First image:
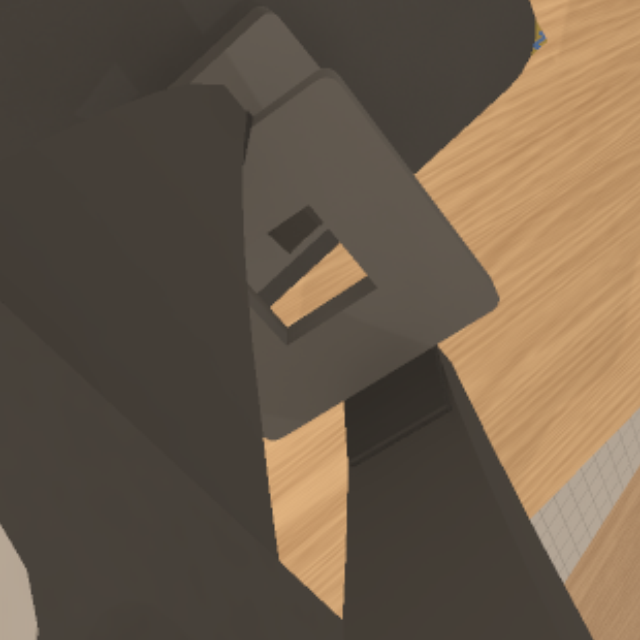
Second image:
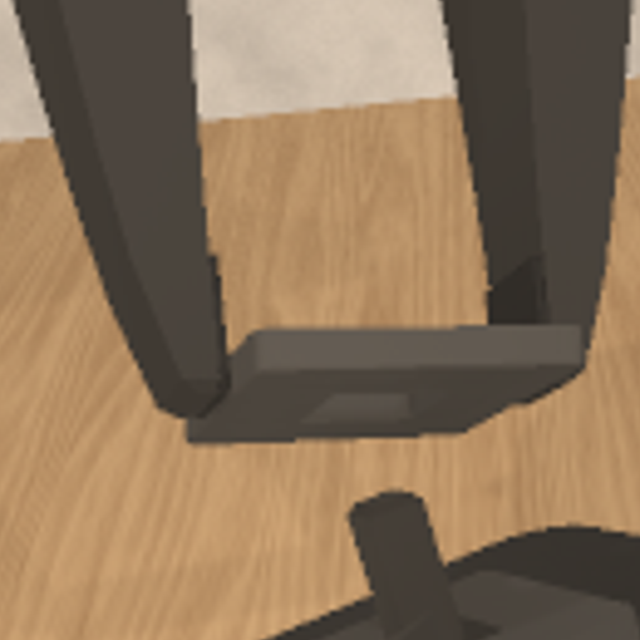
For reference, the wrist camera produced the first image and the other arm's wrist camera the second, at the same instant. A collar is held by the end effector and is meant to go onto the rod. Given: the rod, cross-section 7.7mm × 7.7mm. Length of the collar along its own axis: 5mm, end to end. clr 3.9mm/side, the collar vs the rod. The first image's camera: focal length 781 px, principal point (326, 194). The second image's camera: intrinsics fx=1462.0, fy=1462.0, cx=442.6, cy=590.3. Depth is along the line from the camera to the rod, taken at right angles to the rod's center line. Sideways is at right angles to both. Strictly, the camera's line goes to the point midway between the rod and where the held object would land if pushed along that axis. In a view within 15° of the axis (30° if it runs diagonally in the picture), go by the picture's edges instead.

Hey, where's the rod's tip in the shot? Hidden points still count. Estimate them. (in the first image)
(296, 227)
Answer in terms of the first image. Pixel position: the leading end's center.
(297, 261)
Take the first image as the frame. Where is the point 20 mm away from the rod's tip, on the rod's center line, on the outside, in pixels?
(351, 300)
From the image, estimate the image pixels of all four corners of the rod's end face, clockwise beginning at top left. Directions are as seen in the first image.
(273, 230), (299, 206), (319, 225), (293, 249)
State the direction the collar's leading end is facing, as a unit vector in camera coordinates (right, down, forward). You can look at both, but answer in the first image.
[-0.02, -0.41, 0.91]
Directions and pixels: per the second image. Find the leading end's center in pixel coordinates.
(374, 407)
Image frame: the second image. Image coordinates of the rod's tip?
(381, 497)
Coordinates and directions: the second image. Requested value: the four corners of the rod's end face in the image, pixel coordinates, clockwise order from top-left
(354, 503), (391, 488), (408, 491), (371, 506)
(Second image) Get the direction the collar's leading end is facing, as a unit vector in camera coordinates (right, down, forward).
[0.11, 0.99, -0.08]
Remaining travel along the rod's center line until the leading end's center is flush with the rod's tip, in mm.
11 mm
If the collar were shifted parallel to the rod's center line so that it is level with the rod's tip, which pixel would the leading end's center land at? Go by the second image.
(398, 486)
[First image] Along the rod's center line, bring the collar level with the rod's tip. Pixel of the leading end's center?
(271, 224)
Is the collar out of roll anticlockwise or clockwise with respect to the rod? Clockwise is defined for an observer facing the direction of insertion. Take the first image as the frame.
clockwise
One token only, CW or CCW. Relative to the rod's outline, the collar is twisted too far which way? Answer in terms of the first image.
CW
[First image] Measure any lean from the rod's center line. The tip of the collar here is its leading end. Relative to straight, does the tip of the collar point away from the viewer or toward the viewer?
away
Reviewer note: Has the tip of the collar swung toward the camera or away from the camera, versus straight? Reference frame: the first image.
The tip has swung 16° away from the camera.
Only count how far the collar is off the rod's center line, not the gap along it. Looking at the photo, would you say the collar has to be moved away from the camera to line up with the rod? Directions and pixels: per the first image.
Yes
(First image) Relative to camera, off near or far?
Near
